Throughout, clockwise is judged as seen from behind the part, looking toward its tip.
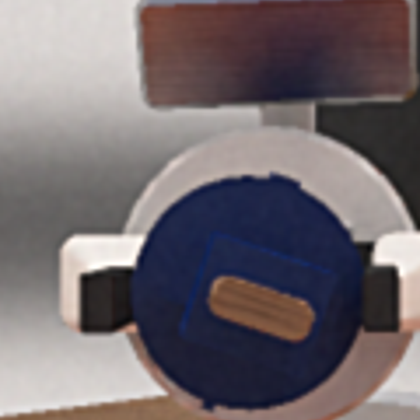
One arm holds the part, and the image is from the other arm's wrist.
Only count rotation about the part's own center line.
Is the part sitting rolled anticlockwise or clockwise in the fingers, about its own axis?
anticlockwise
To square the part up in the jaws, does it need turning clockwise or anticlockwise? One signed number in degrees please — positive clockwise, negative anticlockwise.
19
